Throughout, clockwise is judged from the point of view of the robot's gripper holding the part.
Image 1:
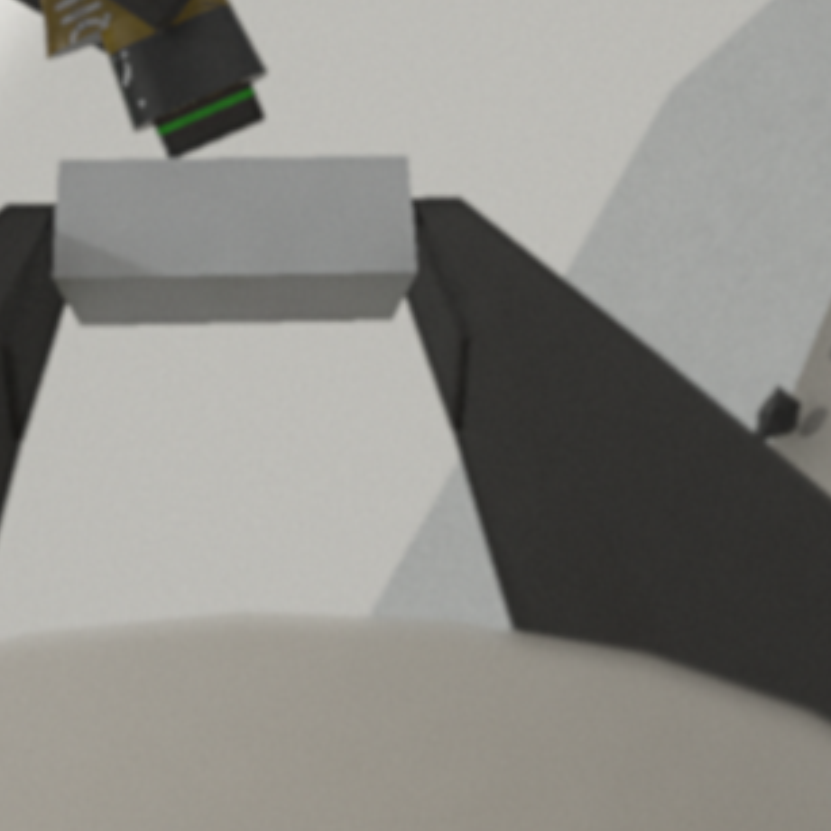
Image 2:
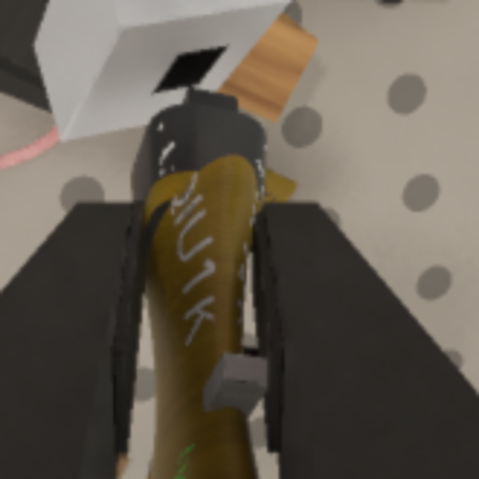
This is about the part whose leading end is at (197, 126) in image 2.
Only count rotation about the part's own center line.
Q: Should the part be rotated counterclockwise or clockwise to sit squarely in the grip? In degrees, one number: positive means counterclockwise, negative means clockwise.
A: 15
